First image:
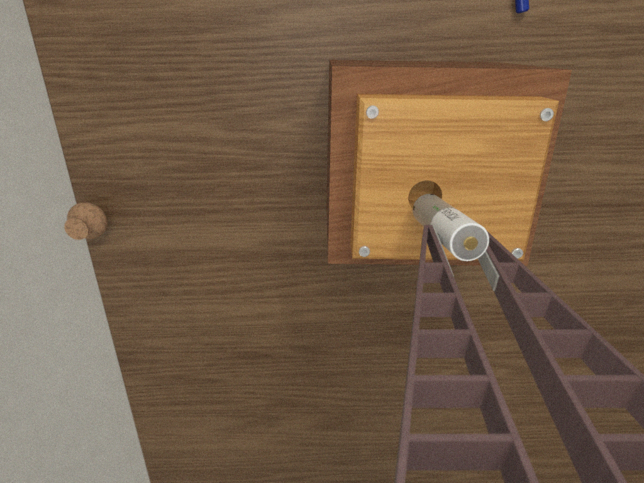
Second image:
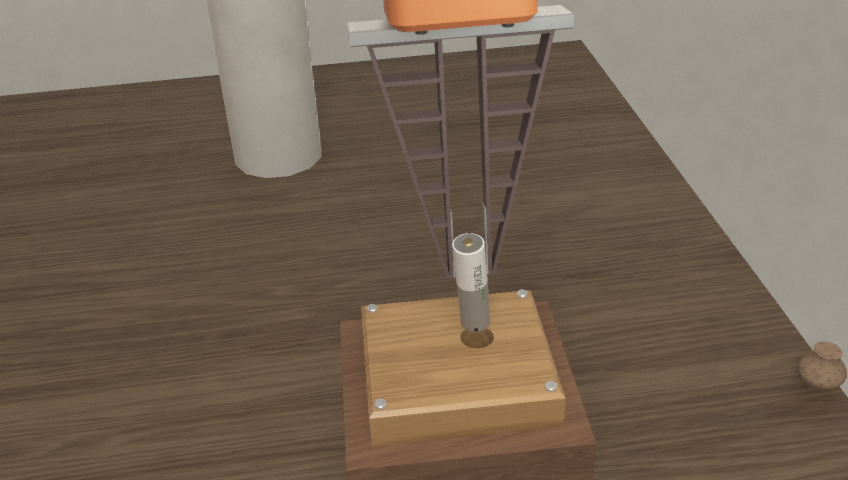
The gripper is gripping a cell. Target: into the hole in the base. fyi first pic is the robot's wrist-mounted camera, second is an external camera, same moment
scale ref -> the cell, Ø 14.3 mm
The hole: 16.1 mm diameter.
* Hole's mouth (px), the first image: (425, 196)
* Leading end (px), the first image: (427, 208)
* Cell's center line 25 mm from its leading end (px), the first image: (446, 223)
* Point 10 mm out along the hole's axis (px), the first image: (429, 203)
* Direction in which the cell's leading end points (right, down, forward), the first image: [-0.08, -0.31, 0.95]
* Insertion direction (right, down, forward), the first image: [0.00, -0.41, 0.91]
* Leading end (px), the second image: (475, 321)
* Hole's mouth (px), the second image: (477, 337)
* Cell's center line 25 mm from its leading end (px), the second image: (472, 283)
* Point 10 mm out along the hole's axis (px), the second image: (476, 321)
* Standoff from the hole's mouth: 7 mm
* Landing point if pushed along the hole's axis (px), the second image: (475, 332)
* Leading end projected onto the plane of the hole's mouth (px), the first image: (424, 203)
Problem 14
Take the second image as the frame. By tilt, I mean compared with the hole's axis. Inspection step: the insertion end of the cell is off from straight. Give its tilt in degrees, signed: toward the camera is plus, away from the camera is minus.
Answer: -6°
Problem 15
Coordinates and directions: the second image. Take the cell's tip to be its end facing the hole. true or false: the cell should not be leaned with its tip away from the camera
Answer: true
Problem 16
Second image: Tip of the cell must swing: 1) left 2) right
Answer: 1
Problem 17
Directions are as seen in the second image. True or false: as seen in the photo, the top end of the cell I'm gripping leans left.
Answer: True
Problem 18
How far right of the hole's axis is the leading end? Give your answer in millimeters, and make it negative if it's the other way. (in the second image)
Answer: -1
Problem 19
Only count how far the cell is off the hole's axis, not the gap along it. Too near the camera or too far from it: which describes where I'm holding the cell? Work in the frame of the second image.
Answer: Too far from it.
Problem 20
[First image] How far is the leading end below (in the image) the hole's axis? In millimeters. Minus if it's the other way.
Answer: 3
